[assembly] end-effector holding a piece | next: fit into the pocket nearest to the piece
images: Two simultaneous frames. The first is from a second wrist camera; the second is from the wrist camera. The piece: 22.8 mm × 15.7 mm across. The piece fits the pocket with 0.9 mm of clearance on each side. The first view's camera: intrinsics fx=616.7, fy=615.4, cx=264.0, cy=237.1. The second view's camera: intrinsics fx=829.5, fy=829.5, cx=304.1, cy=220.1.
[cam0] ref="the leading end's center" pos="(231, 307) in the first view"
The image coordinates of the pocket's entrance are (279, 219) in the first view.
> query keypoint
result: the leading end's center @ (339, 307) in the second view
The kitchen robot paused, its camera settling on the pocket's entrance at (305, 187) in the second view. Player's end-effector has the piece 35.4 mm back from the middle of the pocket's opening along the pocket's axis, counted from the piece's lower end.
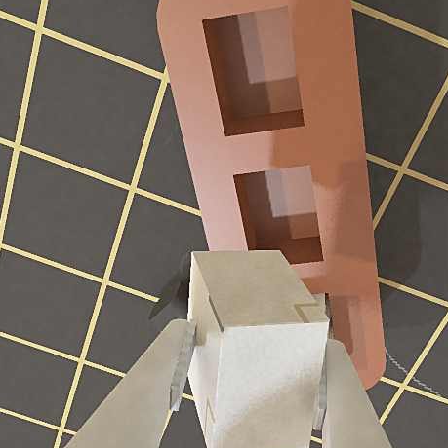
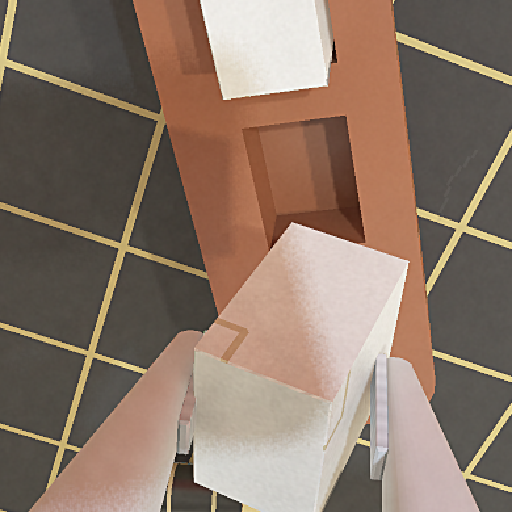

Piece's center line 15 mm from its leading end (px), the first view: (251, 353)
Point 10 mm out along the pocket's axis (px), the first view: (277, 239)
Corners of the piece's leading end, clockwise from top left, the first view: (191, 250), (279, 249), (266, 358), (184, 364)
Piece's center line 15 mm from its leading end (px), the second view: (293, 383)
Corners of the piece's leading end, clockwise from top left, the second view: (292, 221), (409, 260), (383, 386), (280, 348)
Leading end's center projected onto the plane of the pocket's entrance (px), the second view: (346, 183)
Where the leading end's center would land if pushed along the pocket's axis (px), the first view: (249, 222)

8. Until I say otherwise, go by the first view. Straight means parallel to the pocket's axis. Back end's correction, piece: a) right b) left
b

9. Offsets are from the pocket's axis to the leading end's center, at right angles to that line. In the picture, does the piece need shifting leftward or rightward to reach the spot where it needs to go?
It needs shifting rightward.

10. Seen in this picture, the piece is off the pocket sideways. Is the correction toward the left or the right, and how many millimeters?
Toward the right, 6.7 mm

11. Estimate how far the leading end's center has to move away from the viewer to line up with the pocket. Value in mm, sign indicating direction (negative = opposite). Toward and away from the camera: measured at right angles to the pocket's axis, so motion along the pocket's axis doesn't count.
-2.1

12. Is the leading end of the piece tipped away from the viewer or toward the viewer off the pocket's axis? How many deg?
Away, 7 degrees

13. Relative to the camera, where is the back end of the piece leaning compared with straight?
Toward the camera

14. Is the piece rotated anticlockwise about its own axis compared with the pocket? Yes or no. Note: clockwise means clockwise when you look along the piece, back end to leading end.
No
